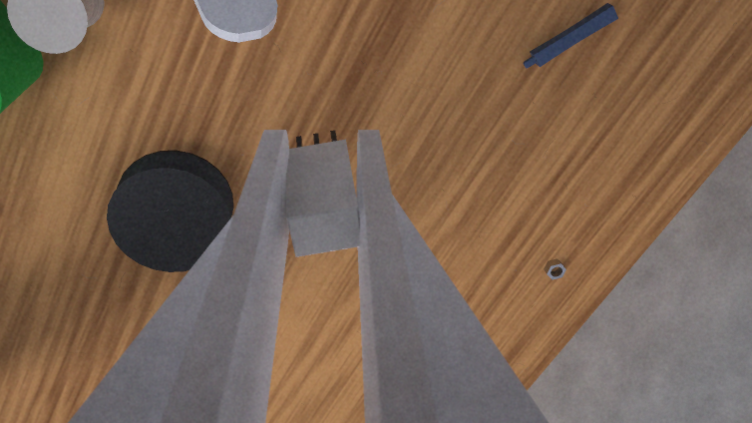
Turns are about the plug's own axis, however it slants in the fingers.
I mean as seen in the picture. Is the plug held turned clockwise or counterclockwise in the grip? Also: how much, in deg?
Counterclockwise, 9°
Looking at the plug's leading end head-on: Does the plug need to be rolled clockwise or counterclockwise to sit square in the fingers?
Counterclockwise
